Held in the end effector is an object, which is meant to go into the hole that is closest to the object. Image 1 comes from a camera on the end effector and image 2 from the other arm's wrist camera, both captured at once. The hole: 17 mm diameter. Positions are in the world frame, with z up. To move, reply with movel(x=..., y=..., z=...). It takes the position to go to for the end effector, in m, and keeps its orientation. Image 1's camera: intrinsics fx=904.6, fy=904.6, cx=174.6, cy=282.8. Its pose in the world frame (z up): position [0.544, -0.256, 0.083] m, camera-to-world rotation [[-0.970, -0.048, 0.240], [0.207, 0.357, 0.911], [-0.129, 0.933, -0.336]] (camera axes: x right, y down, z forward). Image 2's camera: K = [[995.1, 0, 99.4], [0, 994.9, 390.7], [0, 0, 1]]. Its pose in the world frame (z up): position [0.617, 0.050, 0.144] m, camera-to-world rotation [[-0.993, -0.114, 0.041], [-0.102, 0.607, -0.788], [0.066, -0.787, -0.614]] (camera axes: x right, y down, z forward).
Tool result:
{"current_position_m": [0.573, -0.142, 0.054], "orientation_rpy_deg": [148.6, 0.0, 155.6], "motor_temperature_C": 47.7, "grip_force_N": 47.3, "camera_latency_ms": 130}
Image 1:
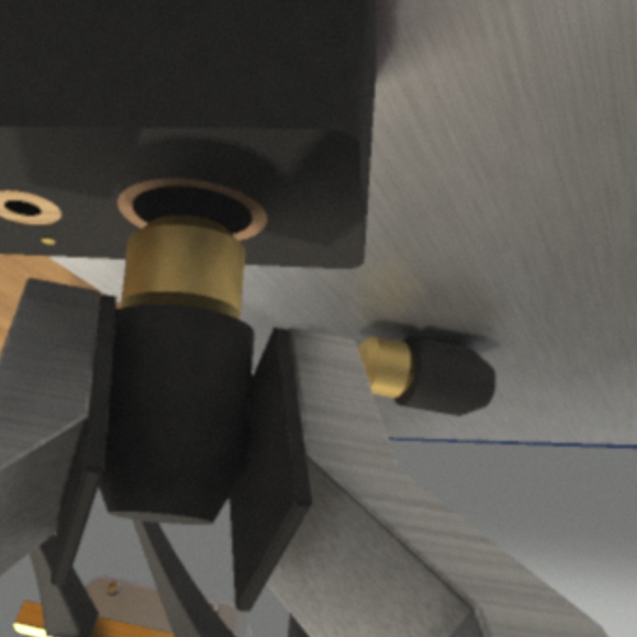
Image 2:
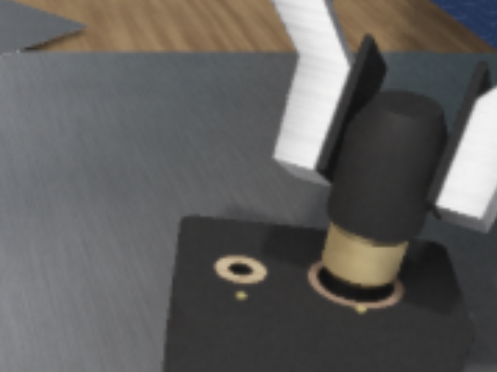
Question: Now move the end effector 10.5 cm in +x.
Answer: movel(x=0.678, y=-0.142, z=0.054)

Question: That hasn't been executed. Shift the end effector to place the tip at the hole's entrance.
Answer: movel(x=0.573, y=-0.143, z=0.051)
